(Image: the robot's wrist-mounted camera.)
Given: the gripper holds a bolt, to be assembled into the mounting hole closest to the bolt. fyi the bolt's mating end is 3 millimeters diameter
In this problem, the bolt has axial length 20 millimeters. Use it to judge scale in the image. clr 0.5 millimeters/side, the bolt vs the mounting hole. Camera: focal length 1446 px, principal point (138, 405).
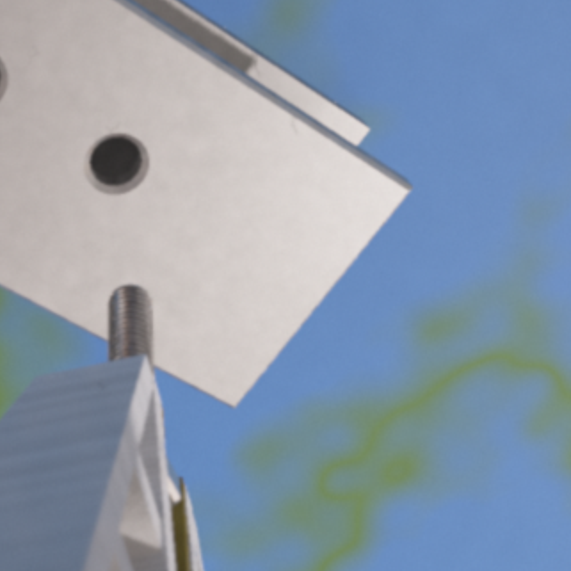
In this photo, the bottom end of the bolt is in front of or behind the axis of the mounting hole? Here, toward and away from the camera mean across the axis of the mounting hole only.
behind
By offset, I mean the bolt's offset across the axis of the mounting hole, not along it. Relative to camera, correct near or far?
Near
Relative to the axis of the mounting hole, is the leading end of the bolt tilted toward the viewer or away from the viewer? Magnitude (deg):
toward, 2 degrees
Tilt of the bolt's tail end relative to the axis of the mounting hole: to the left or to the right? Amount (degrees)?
left, 9 degrees
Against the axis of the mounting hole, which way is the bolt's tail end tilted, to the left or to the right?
left
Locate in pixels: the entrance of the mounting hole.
(116, 164)
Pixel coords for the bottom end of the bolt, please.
(130, 301)
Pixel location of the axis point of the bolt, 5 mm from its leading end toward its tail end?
(130, 344)
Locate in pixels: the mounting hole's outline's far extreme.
(124, 187)
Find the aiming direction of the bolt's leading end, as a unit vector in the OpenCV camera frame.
[-0.01, -0.61, 0.79]
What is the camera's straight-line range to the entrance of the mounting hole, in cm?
11.2 cm
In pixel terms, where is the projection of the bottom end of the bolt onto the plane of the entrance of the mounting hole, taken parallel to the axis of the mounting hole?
(94, 188)
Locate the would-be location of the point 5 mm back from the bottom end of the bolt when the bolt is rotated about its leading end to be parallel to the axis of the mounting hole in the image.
(142, 339)
